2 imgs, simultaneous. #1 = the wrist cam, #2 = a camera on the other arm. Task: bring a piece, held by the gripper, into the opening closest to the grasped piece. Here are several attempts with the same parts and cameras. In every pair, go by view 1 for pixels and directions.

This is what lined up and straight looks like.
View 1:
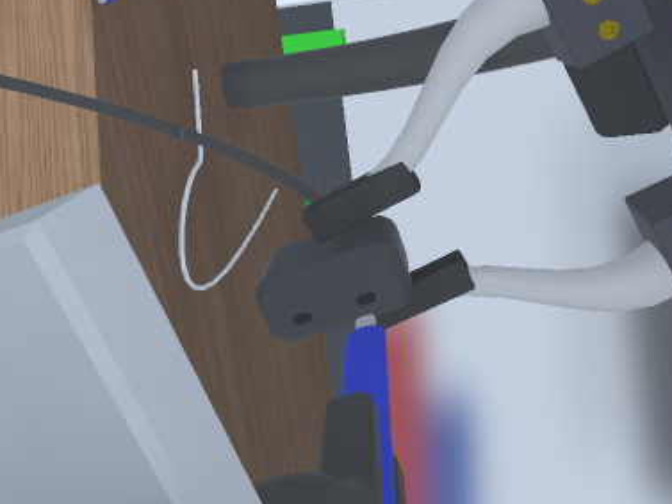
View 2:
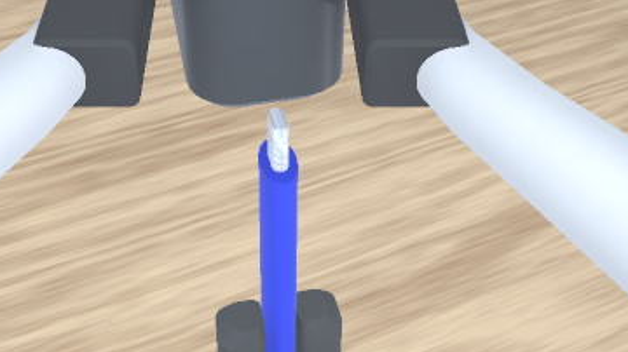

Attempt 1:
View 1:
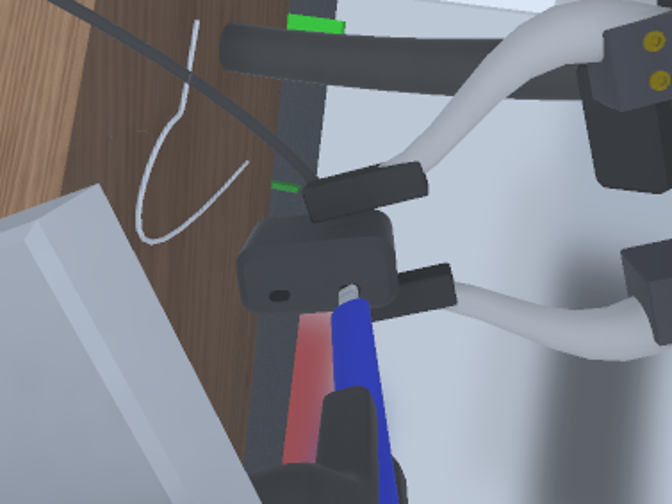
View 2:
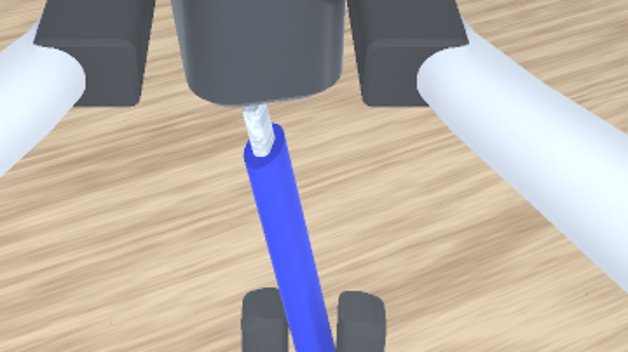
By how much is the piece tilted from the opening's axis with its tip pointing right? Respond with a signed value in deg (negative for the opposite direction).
-6.0

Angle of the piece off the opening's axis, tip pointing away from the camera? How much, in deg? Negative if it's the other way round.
-9.3

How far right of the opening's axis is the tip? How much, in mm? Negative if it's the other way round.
-0.4

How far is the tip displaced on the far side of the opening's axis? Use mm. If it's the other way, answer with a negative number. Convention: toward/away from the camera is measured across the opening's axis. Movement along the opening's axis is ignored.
-3.2
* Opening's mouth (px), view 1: (349, 290)
